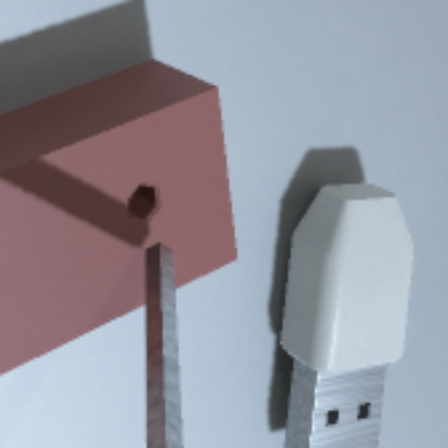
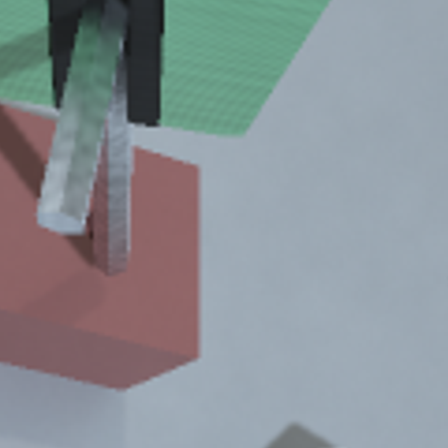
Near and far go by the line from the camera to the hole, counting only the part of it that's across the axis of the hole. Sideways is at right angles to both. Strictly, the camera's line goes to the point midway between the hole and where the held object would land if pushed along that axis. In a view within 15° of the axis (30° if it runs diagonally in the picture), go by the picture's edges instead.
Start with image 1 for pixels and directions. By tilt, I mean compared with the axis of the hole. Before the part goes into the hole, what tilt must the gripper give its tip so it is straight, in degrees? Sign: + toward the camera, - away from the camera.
+25.6°

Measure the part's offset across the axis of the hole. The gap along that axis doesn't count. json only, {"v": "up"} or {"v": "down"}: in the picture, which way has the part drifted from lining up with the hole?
{"v": "down"}

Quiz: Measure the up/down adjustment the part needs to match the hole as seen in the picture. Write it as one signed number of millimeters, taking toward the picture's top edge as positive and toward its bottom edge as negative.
+3.7 mm

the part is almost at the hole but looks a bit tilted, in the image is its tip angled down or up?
its tip is angled up.

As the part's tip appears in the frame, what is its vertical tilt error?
Tip tilted up

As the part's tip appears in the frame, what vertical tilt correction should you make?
Tip tilted down

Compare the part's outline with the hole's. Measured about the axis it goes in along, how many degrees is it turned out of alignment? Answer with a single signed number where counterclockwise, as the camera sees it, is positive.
-9.3 degrees

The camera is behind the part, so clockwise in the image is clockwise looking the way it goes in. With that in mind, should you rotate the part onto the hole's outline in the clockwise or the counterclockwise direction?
Rotate it in the counterclockwise direction.

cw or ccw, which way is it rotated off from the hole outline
cw
